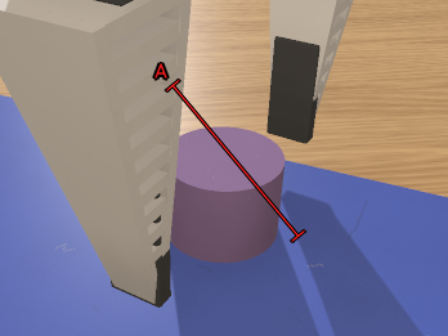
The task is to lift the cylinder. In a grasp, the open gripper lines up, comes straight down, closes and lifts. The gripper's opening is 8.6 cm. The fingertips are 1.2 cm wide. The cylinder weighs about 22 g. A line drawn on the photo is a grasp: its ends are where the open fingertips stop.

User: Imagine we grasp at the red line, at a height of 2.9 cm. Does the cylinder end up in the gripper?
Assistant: No.
